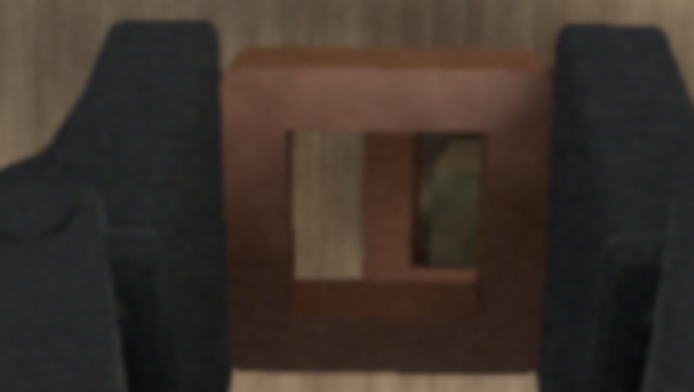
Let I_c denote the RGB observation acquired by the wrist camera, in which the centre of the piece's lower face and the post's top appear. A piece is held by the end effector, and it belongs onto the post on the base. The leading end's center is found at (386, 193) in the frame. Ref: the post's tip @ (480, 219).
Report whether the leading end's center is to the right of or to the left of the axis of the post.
Left
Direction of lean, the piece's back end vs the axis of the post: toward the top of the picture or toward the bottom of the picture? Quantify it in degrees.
8° down
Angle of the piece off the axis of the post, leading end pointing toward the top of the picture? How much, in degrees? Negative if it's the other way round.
8
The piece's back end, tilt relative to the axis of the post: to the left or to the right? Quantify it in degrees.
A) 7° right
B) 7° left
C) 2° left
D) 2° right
A
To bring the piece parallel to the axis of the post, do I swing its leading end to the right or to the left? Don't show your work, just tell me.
Right
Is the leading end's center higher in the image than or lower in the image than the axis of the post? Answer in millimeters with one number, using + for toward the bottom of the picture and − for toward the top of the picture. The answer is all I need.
-2.6
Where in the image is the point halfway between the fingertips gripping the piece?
(386, 190)
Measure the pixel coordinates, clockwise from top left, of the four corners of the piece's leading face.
(234, 46), (540, 49), (528, 332), (241, 329)
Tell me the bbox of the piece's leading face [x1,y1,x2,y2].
[234, 46, 540, 332]
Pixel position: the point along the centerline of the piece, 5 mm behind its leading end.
(386, 215)
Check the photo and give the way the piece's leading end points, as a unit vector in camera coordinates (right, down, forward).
[0.01, -0.33, 0.94]
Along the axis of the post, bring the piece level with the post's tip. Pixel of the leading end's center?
(395, 183)
